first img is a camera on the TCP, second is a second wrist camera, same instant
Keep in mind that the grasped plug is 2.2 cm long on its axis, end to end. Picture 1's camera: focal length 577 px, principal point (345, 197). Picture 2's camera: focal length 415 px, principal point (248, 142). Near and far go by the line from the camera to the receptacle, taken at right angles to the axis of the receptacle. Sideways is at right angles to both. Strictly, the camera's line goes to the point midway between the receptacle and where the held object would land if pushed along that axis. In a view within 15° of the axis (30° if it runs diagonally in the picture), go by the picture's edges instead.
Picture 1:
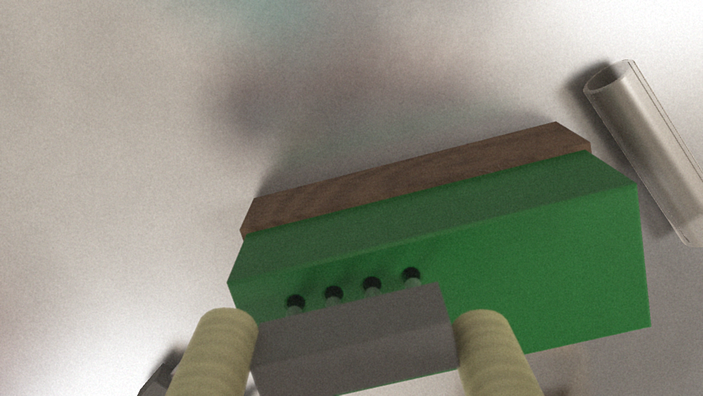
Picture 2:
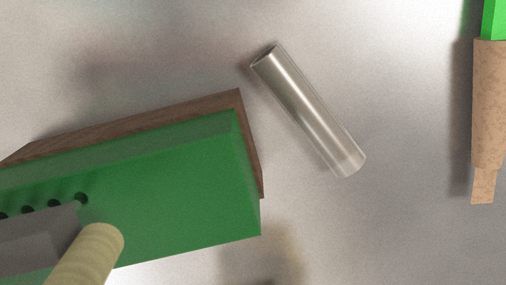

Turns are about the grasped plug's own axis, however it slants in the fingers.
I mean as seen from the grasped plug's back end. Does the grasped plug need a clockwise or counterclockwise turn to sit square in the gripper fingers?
Clockwise
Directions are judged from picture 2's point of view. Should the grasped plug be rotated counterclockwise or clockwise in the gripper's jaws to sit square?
Clockwise
